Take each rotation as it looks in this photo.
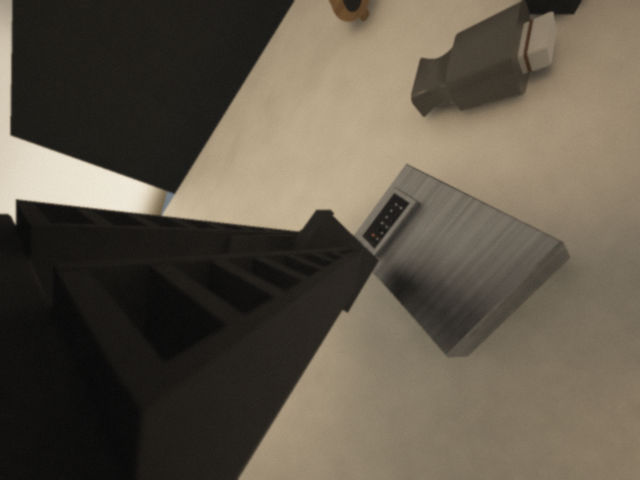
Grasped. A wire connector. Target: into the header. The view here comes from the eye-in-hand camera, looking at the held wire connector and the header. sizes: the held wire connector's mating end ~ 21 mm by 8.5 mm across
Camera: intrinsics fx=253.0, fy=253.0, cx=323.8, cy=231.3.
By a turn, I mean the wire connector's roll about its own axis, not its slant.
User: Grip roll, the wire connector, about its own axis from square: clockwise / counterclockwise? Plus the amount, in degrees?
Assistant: 6.0° clockwise
